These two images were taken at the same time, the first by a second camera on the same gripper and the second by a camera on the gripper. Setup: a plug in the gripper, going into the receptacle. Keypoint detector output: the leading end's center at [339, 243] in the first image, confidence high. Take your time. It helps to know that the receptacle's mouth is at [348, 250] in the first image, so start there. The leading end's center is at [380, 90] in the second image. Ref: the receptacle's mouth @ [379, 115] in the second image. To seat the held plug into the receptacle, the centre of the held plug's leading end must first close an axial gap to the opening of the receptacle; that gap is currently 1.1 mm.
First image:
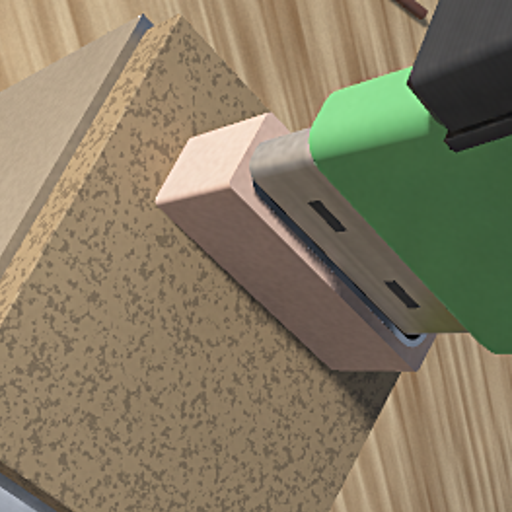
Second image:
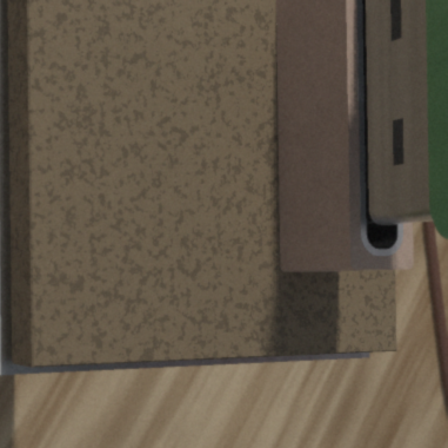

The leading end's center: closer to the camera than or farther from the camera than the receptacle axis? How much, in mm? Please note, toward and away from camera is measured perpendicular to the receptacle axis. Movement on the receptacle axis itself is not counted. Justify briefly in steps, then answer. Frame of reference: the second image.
The second image: leading end at [380, 90], receptacle at [379, 115]
The first image: leading end at [339, 243], receptacle at [348, 250]
Let g be the gap along the axis, d the offset away from the second image's camera, and s the offset downward in the second image
s ≈ -2.6 mm
In the second image it looks 0.6 mm out along the axis: 0.73 g + 0.68 d + 0.01 s = 0.6
In the first image it looks -0.8 mm across the axis (down is positive): -0.9 d + 0.43 s = -0.8
Solving: g = 1.2 mm, d = -0.4 mm
Answer: Closer, 0.4 mm

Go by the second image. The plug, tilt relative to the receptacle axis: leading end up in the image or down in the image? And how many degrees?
0°

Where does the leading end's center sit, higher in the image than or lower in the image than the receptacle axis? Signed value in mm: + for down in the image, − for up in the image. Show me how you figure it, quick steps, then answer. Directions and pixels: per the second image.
Leading end at [380, 90], receptacle at [379, 115]
Gap along the axis ≈ 1.1 mm
Pushed straight in, it lands at [372, 92]
Its miss has a component of 23.8 px up in the image
Scale that way ≈ 9.28 px/mm
Offset = 23.8 / 9.28 = 2.6 mm
Answer: -2.6
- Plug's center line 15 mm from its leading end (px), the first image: [490, 222]
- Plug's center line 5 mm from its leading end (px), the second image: [421, 78]
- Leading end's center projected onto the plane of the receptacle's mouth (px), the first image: [330, 244]

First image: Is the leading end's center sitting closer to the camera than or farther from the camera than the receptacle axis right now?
Closer
